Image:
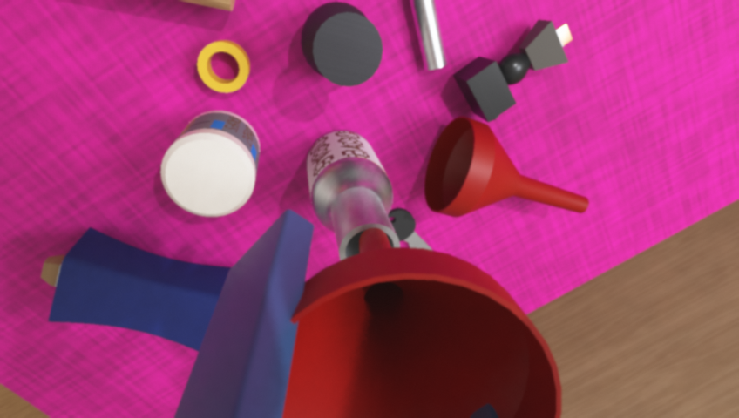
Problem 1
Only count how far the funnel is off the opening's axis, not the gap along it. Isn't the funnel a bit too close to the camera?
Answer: Yes
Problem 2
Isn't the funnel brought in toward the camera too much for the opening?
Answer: Yes
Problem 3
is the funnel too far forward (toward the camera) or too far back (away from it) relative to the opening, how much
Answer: too far forward, 3.7 mm
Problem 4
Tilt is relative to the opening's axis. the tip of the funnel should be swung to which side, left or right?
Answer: left
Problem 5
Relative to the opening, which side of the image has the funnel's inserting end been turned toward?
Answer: Right
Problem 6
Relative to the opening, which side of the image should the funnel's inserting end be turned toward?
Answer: Left
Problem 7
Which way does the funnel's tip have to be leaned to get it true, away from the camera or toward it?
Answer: Toward
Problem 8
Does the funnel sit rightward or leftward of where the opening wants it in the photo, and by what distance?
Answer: Rightward, 2.1 mm
